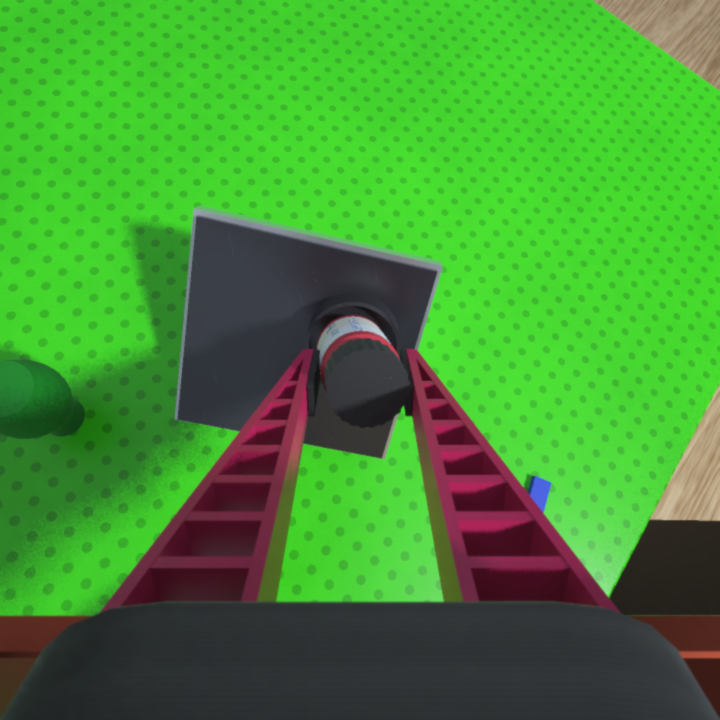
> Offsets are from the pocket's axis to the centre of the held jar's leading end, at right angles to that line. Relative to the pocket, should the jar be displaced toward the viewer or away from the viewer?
Away from the viewer
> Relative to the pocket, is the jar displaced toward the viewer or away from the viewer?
Toward the viewer
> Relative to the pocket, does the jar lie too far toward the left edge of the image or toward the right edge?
It lies too far toward the left edge.
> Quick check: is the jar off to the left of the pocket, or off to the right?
It's off to the left.
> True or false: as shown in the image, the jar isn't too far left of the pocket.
False
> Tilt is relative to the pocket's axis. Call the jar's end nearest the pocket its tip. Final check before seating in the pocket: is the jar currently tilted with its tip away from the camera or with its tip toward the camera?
It is tilted with its tip 8° away from the camera.
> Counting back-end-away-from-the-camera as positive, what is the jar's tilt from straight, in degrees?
-8 degrees
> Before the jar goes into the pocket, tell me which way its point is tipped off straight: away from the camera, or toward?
Away
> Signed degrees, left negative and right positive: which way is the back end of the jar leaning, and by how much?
+7°
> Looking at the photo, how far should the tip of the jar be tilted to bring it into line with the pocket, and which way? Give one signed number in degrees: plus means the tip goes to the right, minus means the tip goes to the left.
7°
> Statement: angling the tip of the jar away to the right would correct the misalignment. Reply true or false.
true
